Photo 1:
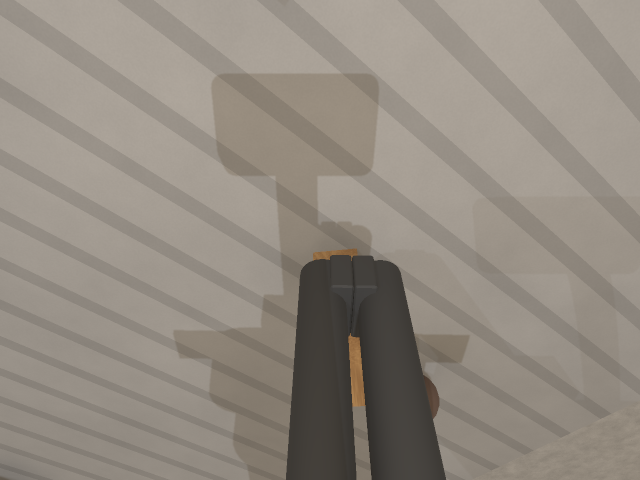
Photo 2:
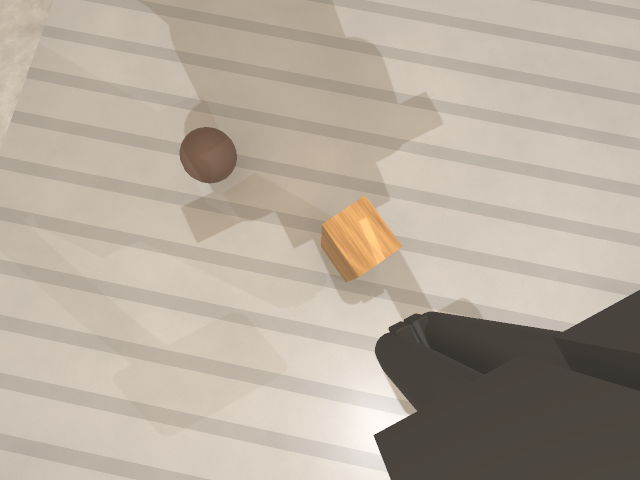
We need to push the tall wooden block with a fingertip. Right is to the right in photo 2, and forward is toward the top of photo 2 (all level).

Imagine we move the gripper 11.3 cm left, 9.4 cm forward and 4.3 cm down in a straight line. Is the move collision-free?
No.
